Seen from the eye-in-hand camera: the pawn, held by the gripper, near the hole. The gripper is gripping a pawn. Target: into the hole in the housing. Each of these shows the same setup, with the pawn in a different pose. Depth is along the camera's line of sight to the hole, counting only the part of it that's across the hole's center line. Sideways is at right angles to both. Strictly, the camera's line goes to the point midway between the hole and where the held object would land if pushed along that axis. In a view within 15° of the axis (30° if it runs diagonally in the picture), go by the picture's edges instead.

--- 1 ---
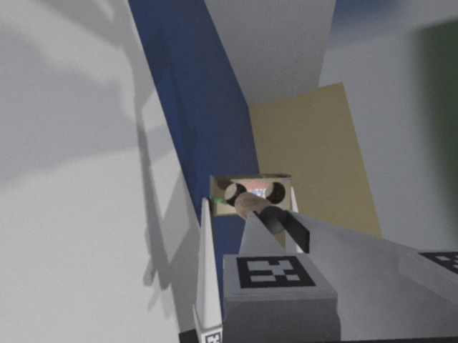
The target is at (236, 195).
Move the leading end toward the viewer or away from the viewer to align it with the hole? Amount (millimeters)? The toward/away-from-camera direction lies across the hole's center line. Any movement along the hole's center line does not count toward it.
2 mm toward

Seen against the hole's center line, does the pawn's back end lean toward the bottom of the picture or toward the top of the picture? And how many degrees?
0 degrees

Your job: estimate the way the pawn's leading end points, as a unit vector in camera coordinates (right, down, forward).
[-0.31, -0.07, 0.95]

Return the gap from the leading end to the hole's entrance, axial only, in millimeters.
19

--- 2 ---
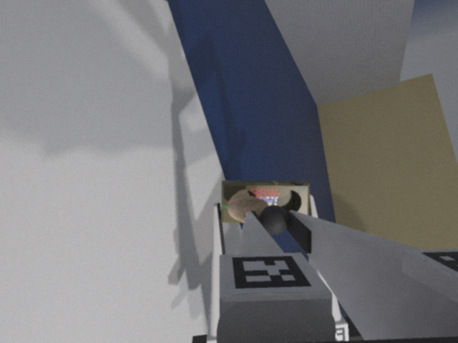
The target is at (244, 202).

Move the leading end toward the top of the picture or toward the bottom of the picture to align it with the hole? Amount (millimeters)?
0 mm

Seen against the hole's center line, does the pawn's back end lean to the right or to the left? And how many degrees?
25 degrees right

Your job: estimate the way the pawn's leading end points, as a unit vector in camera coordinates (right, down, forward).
[-0.46, -0.05, 0.89]

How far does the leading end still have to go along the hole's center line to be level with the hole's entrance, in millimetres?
Can't tell exactly from nearly end-on: probably 5 to 25 mm. A look from the side would help.

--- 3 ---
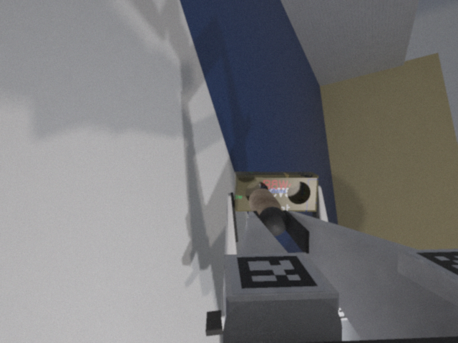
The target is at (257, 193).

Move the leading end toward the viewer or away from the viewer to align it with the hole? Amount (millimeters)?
0 mm

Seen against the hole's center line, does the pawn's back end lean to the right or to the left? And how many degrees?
0 degrees

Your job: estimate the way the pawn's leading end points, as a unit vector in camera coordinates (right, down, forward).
[-0.05, -0.15, 0.99]

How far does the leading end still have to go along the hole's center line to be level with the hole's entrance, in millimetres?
Can't tell exactly at this size: probably 15 to 36 mm. A closer look would settle it.

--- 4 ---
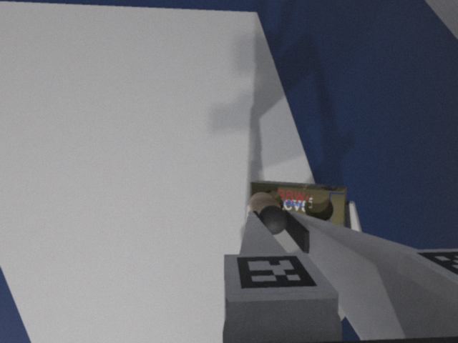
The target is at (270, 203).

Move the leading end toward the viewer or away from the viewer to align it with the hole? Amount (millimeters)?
4 mm toward

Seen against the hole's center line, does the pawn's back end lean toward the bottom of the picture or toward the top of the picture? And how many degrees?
15 degrees down

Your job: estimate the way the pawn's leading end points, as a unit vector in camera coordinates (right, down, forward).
[-0.05, -0.06, 1.00]

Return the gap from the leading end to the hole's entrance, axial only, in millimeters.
6

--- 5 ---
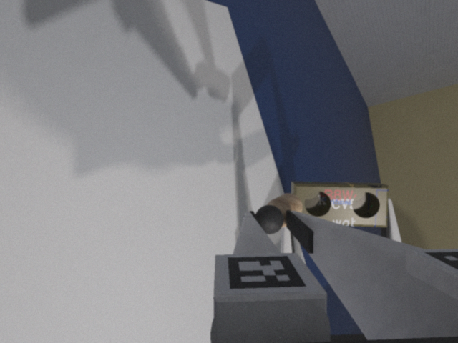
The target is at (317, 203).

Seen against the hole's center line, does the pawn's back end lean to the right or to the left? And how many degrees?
22 degrees left

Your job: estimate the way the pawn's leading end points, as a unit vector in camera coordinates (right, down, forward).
[0.46, -0.05, 0.88]

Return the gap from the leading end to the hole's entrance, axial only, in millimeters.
8
